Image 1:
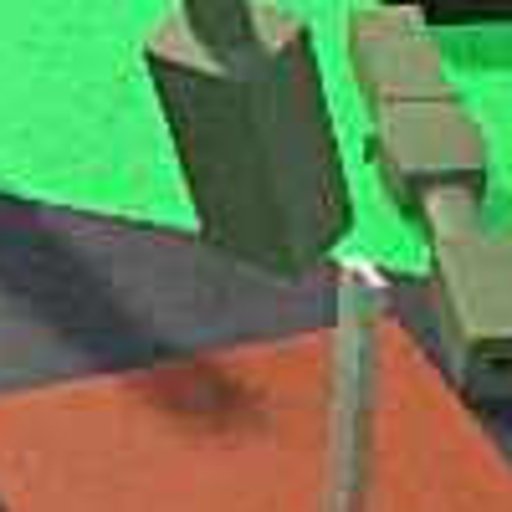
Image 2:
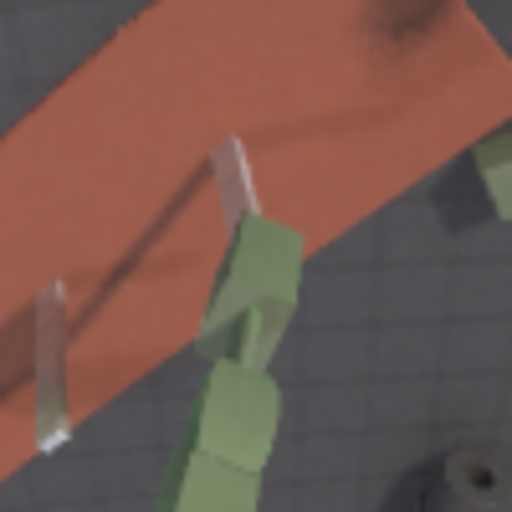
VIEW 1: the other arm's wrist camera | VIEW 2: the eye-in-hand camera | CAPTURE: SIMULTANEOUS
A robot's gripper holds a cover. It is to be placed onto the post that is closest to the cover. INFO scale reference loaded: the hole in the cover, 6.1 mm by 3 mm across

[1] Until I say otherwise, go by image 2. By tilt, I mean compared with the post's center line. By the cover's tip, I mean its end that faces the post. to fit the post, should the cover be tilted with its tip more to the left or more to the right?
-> left
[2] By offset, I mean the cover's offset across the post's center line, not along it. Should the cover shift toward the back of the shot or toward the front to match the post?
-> Toward the back
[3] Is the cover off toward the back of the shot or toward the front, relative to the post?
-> Toward the front
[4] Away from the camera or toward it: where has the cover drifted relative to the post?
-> Toward it
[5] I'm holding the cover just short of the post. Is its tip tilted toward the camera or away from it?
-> Away from the camera.
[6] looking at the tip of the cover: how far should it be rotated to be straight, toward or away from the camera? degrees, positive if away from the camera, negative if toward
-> -14°
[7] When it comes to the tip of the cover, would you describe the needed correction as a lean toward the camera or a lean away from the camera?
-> Toward
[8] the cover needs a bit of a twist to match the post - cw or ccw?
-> cw
